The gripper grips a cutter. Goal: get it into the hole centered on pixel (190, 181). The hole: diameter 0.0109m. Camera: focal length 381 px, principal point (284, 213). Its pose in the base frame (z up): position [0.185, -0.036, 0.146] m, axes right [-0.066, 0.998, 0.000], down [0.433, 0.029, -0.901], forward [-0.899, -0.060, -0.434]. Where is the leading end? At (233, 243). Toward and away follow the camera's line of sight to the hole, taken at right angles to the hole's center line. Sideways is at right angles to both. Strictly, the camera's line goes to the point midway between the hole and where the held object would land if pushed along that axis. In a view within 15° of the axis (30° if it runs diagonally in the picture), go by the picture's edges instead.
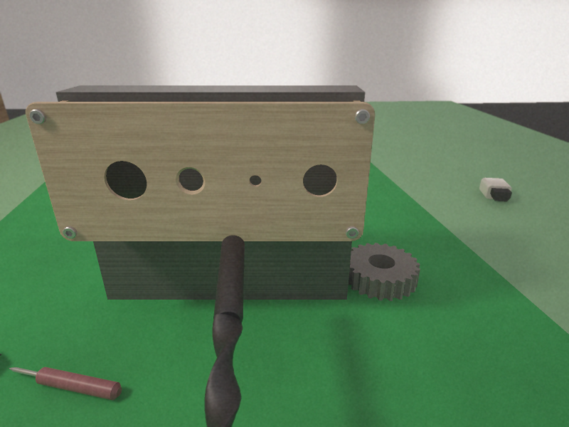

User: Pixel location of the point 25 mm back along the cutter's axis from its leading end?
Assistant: (230, 279)
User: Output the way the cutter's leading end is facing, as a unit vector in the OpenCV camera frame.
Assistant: [-0.08, -0.50, 0.86]
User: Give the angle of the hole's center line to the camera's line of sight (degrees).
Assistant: 25
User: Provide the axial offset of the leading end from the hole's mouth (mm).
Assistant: 7.8
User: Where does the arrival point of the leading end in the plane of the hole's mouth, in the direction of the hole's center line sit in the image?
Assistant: (235, 235)
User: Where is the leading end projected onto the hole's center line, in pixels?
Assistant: (186, 187)
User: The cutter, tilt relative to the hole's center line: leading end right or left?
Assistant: Left
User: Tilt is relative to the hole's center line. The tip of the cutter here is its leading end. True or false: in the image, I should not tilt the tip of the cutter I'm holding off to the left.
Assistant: True
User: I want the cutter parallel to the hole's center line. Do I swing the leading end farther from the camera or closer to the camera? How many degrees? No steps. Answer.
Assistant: 2 degrees farther
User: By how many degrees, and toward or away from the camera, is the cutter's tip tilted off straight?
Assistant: 2 degrees, toward the camera.
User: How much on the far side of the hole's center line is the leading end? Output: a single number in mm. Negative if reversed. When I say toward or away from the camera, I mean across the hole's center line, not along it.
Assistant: +17.6
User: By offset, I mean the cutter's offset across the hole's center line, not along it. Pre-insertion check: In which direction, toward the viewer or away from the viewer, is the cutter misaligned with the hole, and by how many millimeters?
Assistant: Away from the viewer, 17.6 mm
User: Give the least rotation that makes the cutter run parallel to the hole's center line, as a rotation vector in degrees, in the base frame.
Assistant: [0, -4, -5]
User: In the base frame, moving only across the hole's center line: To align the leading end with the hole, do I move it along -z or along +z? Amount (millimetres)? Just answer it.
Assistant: 27.2 mm +z
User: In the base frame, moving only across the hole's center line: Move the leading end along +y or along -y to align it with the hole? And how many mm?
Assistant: 18.2 mm -y
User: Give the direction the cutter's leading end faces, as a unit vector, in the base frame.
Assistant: [-0.99, -0.14, 0.07]
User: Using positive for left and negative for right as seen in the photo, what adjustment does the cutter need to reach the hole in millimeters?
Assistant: +27.6 mm
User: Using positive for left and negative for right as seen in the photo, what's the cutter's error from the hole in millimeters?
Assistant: -27.6 mm
